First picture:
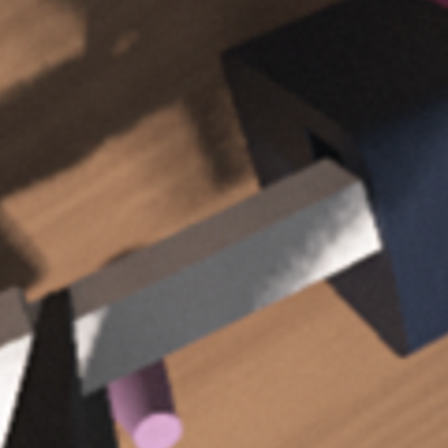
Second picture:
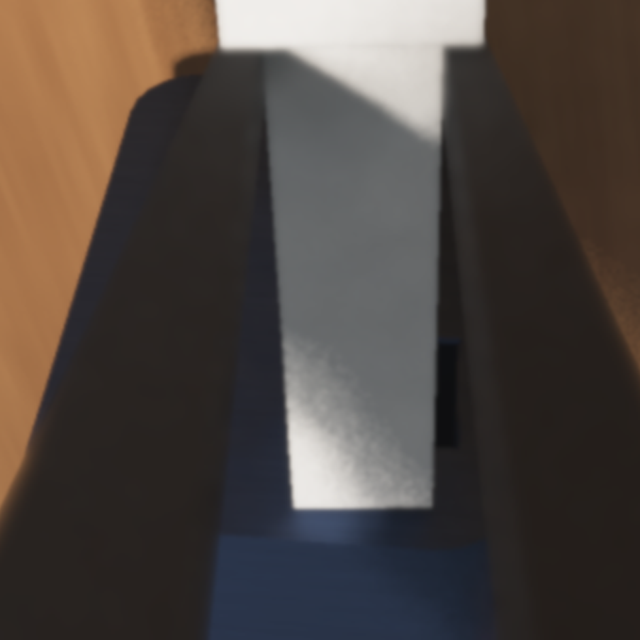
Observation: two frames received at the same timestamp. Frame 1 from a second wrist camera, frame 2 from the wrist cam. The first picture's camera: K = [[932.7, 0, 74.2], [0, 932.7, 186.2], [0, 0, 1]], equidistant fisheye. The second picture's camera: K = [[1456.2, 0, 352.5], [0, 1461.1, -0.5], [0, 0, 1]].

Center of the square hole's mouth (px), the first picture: (329, 172)
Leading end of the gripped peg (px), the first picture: (352, 202)
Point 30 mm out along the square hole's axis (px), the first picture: (205, 229)
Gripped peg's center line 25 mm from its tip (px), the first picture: (248, 255)
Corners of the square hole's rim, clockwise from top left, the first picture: (305, 127), (338, 152), (355, 217), (321, 189)
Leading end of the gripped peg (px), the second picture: (362, 449)
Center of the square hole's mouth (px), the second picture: (392, 387)
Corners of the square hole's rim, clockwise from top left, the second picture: (334, 333), (458, 341), (455, 445), (322, 436)
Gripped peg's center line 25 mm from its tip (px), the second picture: (359, 307)
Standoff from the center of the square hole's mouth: 0 mm
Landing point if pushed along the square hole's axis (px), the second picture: (362, 451)
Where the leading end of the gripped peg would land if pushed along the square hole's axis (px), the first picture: (354, 201)
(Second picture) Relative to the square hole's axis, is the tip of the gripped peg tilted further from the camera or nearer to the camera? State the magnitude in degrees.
0 degrees
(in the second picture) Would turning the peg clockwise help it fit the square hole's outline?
Yes.
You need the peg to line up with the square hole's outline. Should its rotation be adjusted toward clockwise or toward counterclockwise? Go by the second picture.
It should be adjusted toward clockwise.
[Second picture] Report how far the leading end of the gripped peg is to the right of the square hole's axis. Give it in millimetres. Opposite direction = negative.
-4
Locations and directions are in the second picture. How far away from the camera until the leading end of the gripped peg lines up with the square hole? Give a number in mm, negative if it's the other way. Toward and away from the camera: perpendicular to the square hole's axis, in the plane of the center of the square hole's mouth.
10
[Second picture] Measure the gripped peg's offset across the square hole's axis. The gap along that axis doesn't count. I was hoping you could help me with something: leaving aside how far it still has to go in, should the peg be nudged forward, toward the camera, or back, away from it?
back
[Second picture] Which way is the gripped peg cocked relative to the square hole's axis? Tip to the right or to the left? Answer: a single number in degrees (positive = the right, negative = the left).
1
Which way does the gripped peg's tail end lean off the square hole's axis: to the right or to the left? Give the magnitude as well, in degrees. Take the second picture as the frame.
1 degree left
